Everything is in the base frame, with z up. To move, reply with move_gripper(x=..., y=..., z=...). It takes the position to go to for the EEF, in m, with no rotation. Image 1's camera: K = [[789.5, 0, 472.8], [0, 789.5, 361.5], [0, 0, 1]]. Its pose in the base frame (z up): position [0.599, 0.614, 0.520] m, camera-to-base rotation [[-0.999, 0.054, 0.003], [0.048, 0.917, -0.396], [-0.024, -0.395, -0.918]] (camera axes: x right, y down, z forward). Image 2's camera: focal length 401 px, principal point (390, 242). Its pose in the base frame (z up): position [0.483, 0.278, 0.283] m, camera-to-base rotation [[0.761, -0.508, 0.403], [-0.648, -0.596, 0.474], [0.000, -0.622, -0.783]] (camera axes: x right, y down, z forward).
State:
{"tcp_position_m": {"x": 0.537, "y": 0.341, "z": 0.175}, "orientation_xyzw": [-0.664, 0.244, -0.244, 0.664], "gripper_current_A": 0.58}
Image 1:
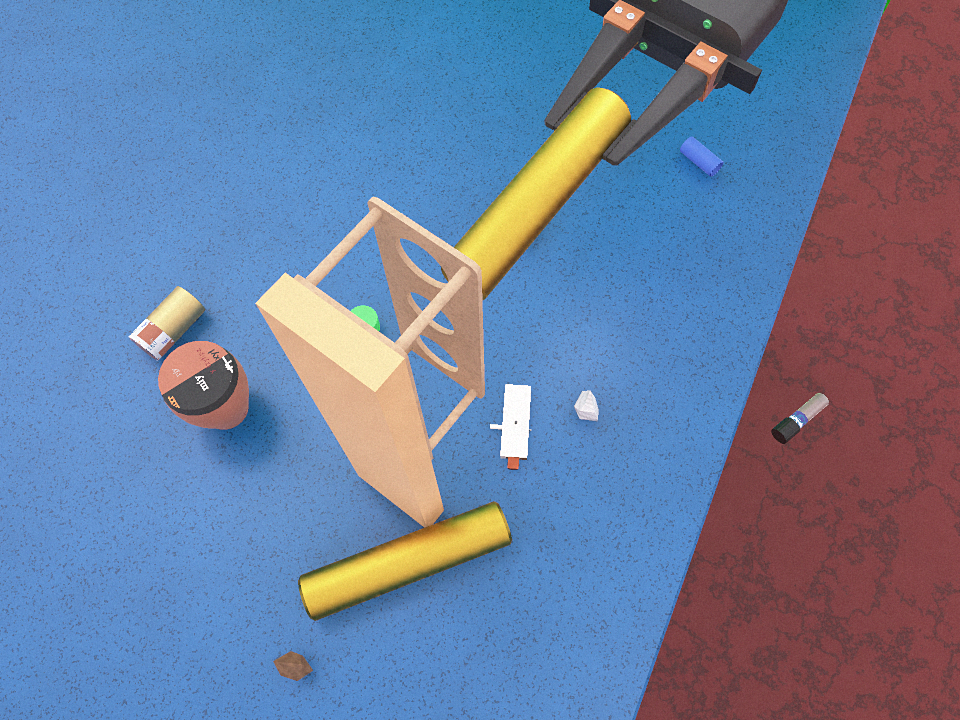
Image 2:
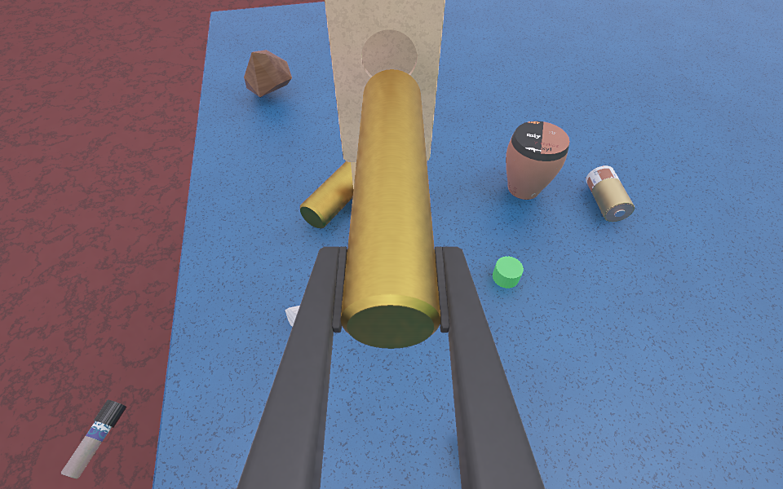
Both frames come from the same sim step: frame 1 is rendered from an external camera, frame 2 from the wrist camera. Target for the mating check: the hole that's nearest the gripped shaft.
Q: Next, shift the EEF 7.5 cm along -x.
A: move_gripper(x=0.462, y=0.341, z=0.175)
